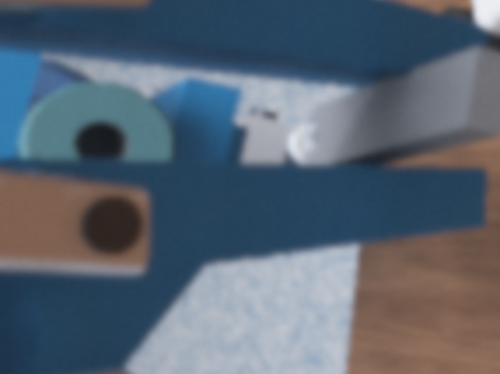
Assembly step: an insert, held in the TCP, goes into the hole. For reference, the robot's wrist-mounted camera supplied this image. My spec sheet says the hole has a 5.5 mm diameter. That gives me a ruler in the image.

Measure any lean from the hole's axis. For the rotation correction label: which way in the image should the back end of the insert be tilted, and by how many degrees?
Left, 4.1°
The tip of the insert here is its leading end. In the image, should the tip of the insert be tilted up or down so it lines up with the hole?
up
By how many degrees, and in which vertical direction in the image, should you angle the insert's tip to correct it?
3.4° up
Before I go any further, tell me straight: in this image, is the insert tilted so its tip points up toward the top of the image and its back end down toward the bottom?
No
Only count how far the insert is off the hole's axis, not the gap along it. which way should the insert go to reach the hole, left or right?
left
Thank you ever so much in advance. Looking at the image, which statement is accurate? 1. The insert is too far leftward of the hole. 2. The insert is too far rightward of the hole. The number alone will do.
2
